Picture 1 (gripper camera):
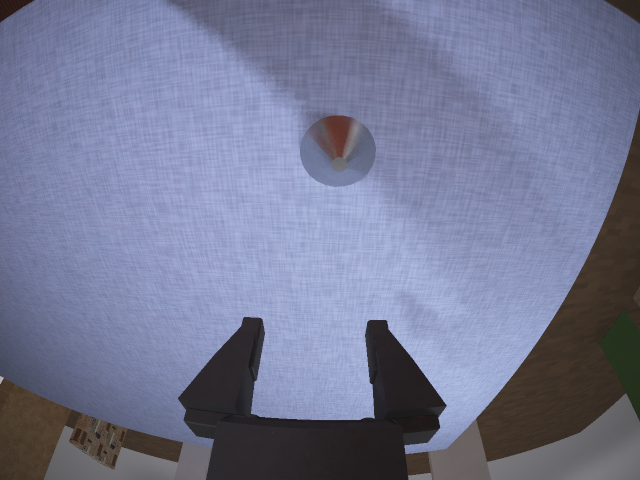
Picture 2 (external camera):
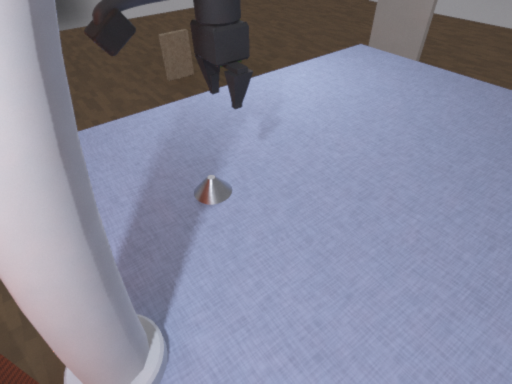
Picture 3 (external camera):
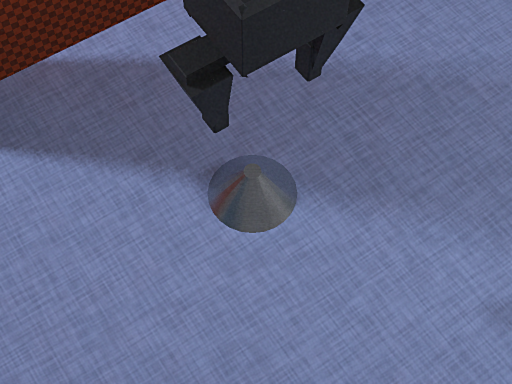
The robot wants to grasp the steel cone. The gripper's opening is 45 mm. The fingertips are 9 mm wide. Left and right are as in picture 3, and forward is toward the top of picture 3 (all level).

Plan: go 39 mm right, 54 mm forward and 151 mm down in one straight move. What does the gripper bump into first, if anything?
The steel cone
